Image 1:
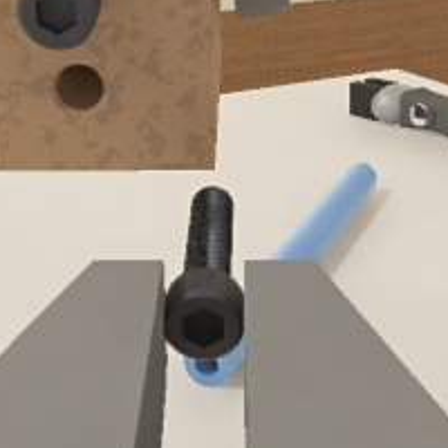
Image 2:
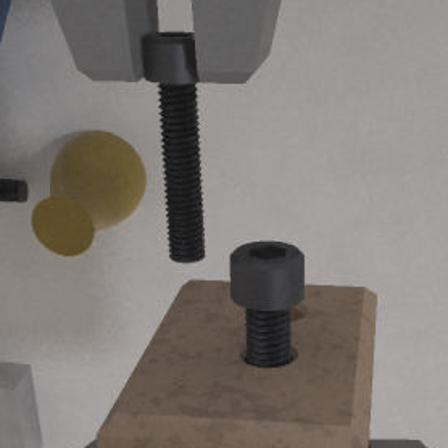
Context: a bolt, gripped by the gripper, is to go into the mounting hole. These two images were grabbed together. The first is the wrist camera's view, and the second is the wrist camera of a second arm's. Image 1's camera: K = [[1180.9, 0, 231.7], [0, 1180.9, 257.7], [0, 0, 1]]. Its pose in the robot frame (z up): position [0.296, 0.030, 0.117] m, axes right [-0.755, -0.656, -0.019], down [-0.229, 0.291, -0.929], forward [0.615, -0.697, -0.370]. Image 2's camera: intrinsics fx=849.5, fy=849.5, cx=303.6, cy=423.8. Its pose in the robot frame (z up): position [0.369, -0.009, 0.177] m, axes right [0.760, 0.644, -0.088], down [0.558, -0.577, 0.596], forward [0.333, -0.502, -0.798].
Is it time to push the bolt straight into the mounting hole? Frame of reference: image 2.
No. Shift the bolt 12 mm right and 16 mm toward the camera. Then guide it straight in.
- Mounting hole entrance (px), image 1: (79, 88)
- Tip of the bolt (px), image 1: (212, 204)
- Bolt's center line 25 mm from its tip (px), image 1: (204, 314)
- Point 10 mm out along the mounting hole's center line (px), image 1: (67, 120)
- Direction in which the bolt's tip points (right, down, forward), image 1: [0.02, -0.46, 0.89]
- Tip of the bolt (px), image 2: (187, 257)
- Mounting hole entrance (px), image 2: (281, 311)
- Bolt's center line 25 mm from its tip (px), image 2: (175, 57)
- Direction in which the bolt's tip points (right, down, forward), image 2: [-0.01, 0.85, 0.52]
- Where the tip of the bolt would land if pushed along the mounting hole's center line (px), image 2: (188, 265)
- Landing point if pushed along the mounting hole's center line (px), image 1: (212, 200)

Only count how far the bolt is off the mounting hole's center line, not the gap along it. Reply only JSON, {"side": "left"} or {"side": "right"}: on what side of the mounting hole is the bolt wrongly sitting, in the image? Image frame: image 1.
{"side": "right"}

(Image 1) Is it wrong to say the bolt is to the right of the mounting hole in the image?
No
